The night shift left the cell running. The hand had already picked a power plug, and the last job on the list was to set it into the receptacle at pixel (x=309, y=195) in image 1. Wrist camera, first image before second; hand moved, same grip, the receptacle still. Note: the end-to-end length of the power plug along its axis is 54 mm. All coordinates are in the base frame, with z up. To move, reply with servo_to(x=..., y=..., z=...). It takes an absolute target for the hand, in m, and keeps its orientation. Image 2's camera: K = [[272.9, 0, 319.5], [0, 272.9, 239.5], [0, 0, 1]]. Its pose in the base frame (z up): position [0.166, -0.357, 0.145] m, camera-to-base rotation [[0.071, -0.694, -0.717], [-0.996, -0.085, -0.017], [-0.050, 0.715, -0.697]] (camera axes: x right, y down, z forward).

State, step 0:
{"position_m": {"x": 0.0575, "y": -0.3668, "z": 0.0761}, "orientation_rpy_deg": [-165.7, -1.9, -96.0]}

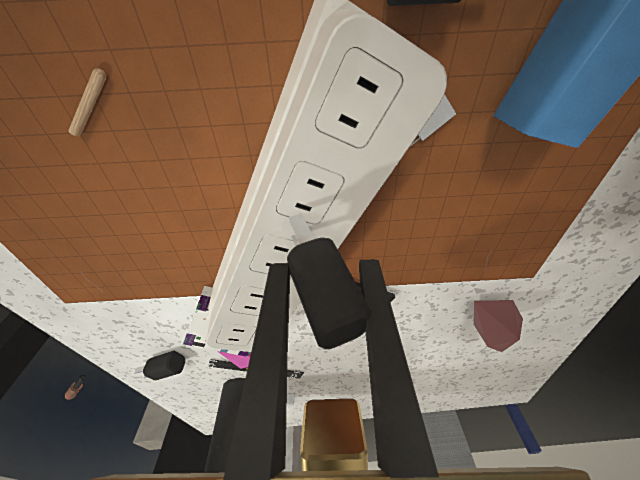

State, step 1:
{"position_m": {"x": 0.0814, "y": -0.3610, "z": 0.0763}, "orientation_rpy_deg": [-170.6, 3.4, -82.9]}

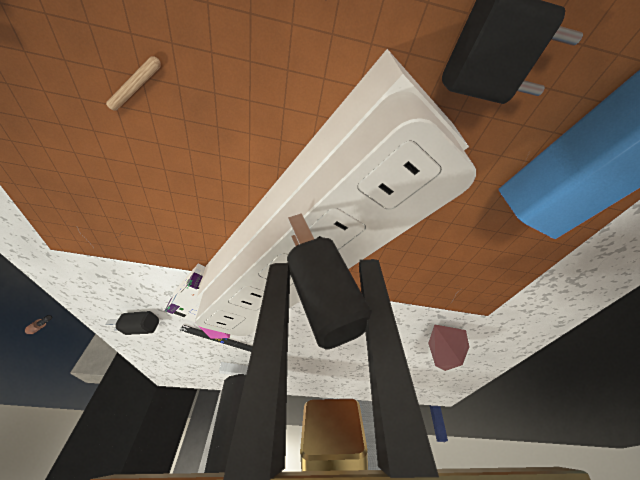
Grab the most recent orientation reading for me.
[-170.6, 3.4, -82.9]
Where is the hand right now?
{"x": 0.0814, "y": -0.3610, "z": 0.0763}
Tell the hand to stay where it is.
servo_to(x=0.0814, y=-0.3610, z=0.0763)
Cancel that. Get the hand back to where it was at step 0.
servo_to(x=0.0575, y=-0.3668, z=0.0761)
